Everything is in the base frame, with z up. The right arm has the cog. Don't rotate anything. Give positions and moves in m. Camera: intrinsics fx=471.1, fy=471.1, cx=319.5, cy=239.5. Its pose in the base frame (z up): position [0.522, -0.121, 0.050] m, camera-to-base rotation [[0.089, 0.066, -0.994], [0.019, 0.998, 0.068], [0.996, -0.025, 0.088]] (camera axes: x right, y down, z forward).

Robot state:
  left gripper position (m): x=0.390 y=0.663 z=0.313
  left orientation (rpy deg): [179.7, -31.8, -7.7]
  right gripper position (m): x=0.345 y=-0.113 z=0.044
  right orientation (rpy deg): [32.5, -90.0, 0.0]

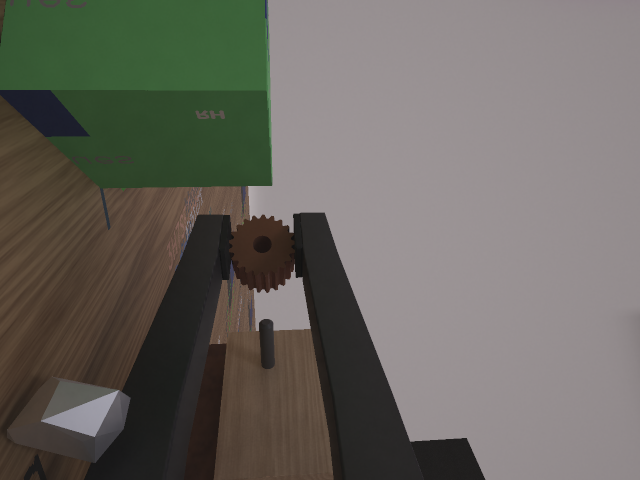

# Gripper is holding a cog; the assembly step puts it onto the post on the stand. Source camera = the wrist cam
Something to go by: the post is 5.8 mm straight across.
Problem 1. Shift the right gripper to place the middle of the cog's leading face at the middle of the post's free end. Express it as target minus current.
x=-0.002 y=0.023 z=0.000
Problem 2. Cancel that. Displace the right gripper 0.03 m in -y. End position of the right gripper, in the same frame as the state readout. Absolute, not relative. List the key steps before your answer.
Now at x=0.345 y=-0.113 z=0.044
Move by x=0.000 y=-0.030 z=0.000
x: 0.345 + 0.000 = 0.345
y: -0.113 - 0.030 = -0.143
z: 0.044 + 0.000 = 0.044
Answer: x=0.345 y=-0.143 z=0.044
